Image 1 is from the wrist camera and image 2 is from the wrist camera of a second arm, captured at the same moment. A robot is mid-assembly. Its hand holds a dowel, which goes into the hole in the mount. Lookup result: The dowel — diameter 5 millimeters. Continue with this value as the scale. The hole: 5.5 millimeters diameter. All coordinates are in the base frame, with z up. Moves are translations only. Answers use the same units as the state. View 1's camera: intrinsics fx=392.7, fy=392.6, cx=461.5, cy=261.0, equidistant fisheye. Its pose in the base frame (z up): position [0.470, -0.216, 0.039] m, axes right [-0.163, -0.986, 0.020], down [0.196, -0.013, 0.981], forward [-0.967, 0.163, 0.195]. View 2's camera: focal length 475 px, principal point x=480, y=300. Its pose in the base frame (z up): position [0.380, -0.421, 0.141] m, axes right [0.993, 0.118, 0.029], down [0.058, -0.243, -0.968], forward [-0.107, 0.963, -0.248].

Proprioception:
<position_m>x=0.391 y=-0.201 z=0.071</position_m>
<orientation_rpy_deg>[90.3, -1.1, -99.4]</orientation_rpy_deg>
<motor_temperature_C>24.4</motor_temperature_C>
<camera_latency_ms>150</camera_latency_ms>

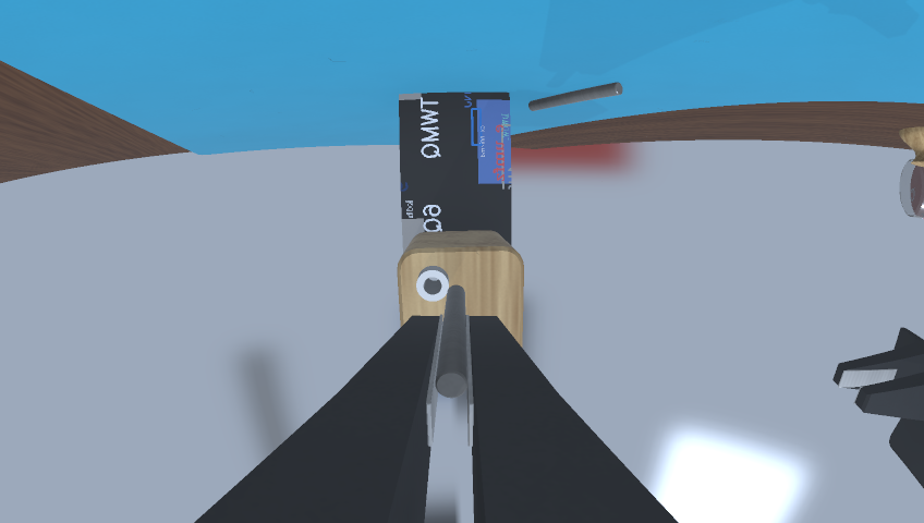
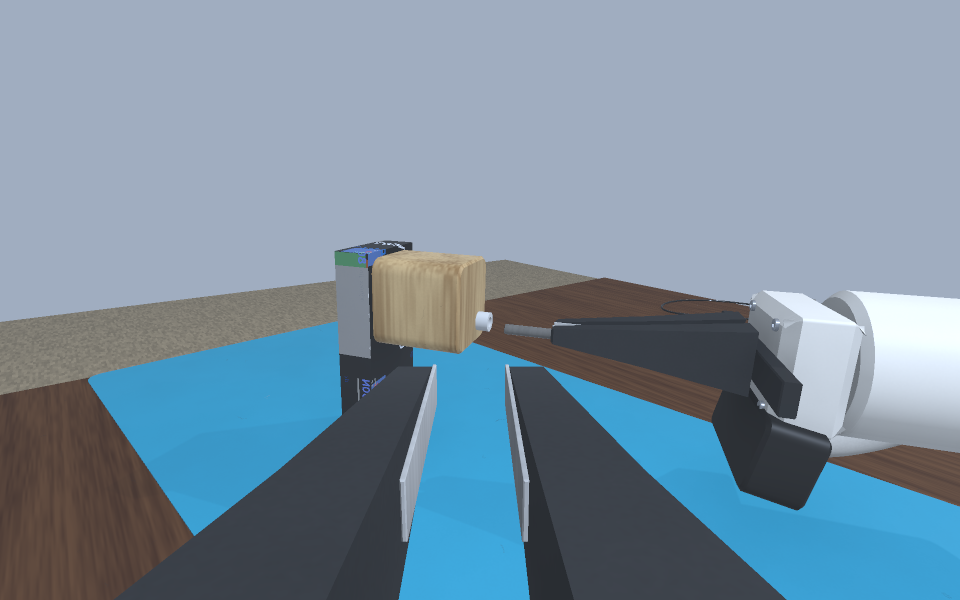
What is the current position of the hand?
x=0.391 y=-0.201 z=0.071
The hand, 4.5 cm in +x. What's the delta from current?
x=0.045 y=0.000 z=0.000
